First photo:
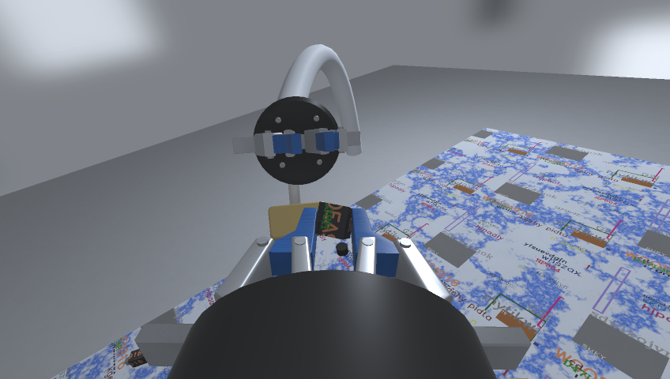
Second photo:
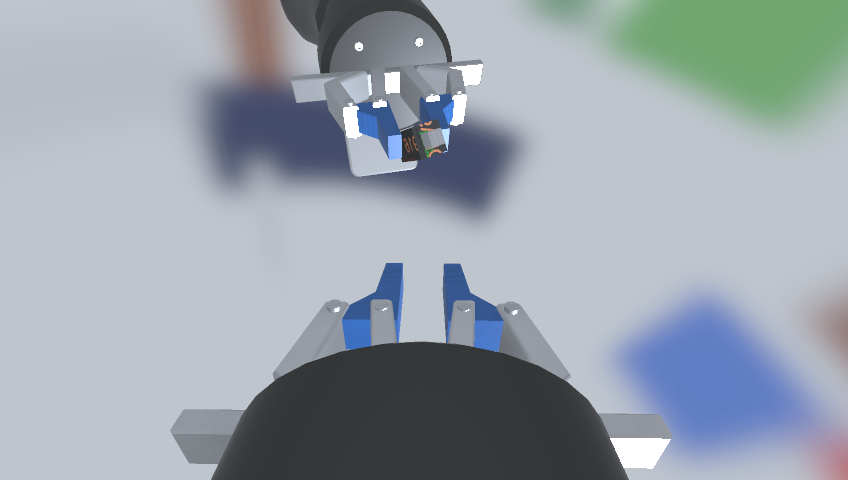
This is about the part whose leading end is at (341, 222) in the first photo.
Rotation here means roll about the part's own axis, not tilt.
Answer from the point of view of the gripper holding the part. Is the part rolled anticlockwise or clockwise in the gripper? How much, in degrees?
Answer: 11° clockwise
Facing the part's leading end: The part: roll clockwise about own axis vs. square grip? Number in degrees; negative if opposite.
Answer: -11
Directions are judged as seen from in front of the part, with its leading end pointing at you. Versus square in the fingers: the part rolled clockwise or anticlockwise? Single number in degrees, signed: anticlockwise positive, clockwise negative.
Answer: 11
